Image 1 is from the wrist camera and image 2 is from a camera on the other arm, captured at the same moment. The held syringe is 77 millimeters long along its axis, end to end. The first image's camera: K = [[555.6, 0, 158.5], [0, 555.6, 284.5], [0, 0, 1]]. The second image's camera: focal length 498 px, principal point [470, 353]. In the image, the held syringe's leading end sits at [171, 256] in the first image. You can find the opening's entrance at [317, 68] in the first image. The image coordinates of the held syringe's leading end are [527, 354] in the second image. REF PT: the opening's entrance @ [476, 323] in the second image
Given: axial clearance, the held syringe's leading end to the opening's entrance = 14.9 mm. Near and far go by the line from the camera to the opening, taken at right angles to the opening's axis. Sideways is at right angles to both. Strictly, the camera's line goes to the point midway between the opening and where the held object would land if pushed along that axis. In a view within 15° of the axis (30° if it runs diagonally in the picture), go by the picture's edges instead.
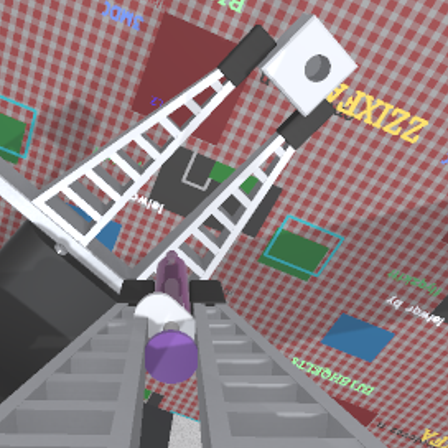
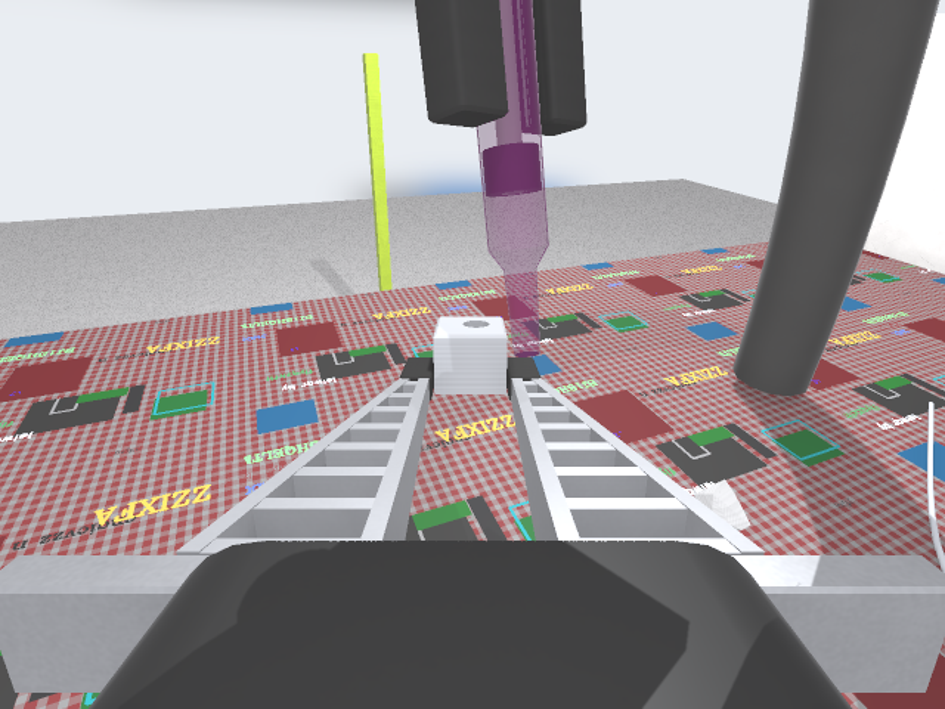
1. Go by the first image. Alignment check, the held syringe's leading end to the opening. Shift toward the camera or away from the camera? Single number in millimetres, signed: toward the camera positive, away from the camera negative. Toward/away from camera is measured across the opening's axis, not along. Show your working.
The first image: tip at [171, 256], opening at [317, 68]
The second image: tip at [527, 354], opening at [476, 323]
Let g be the gap along the axis, d the offset away from the first image's camera, and s the offset to the right in the first image
s ≈ -62.2 mm
In the first image it looks -13.9 mm out along the axis: 0.25 g + 0.71 d + 0.66 s = -13.9
In the second image it looks -4.7 mm out along the axis: 0.96 g - 0.1 d + 0.25 s = -4.7
Solving: g = 14.7 mm, d = 33.1 mm
Final answer: 33.1
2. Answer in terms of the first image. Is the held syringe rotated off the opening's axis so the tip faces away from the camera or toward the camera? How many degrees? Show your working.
If it were straight, the held syringe would be seen about 24° from end-on
It's seen about 15° from end-on
Its tail end leans 24 - 15 = 9° toward the camera, so its tip points away from the camera
Final answer: Away, 9°
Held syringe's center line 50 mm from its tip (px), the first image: [171, 309]
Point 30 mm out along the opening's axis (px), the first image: [344, 81]
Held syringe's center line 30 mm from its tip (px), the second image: [510, 149]
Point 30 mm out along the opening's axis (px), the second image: [476, 219]
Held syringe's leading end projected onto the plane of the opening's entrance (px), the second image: [523, 439]
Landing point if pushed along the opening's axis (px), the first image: [172, 238]
